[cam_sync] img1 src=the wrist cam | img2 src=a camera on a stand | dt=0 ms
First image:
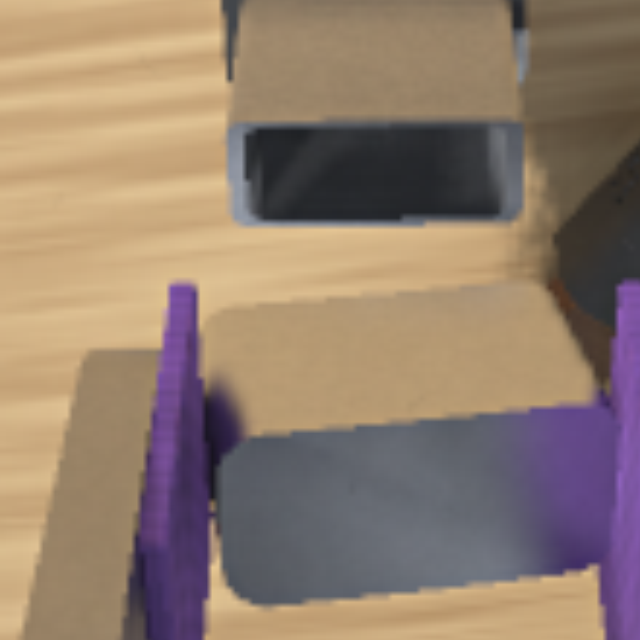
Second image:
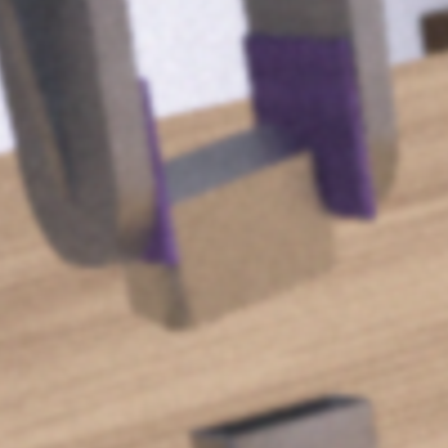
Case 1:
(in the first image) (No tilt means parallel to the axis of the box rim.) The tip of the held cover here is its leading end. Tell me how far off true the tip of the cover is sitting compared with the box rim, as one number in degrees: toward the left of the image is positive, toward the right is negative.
9°
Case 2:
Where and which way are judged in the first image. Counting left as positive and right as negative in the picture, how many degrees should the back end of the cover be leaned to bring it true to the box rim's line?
9°
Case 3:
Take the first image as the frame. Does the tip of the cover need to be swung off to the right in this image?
Yes.
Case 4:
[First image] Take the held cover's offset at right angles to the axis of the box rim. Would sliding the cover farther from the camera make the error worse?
Yes
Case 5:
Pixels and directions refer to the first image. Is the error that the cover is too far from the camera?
Yes
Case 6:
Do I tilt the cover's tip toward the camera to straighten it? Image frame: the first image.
Yes.
